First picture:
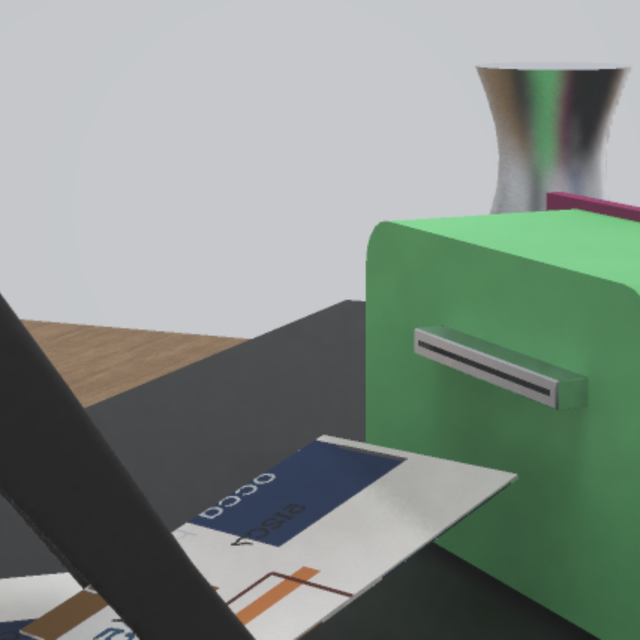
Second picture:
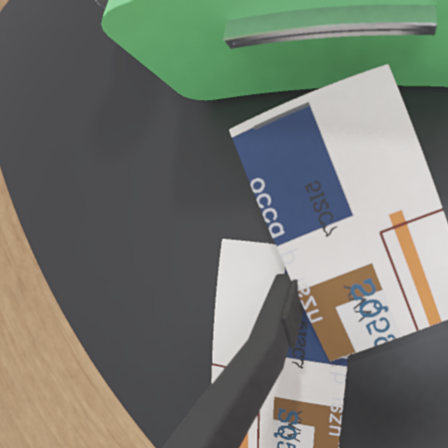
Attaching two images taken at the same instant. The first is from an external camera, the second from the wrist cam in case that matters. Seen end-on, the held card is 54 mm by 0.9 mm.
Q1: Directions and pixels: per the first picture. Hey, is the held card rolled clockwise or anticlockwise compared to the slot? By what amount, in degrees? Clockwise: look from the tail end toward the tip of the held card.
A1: Clockwise, 1°
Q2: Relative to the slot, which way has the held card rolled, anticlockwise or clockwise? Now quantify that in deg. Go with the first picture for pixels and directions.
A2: Clockwise, 1°
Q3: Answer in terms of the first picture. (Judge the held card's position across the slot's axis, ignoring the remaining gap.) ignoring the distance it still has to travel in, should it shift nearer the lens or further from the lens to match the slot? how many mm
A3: nearer the lens, 13.9 mm
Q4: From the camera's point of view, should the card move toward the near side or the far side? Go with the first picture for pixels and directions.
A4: Toward the near side.
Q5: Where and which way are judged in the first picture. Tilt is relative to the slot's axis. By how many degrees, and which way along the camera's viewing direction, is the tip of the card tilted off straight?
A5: 16° away from the camera
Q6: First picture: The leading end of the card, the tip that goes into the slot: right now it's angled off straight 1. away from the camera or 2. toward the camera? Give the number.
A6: 1
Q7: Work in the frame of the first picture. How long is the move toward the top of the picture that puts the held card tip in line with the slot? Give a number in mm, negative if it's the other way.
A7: 16.6
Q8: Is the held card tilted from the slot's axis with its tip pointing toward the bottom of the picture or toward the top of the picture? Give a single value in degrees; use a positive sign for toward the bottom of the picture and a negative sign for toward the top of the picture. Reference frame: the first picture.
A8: -21
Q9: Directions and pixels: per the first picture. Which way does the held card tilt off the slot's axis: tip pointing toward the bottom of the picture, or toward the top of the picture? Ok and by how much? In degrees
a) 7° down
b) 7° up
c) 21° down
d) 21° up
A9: d
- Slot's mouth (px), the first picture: (480, 366)
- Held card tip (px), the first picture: (416, 455)
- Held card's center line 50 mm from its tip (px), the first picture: (249, 569)
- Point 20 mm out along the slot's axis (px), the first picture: (392, 375)
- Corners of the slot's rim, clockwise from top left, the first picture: (420, 340), (547, 389), (547, 395), (420, 346)
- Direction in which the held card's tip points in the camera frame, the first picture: [0.68, -0.36, 0.64]
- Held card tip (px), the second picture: (306, 94)
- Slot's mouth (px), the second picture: (326, 32)
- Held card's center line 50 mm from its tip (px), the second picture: (363, 239)
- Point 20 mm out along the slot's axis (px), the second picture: (322, 94)
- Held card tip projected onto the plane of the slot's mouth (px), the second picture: (308, 68)
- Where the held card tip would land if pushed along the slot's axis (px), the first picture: (457, 450)
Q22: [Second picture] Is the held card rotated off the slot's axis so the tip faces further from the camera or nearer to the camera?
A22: Nearer
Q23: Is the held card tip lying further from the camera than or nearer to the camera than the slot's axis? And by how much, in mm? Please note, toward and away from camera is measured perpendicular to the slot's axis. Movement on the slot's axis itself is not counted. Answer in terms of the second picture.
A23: Further, 21.2 mm
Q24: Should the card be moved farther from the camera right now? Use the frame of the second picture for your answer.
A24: No
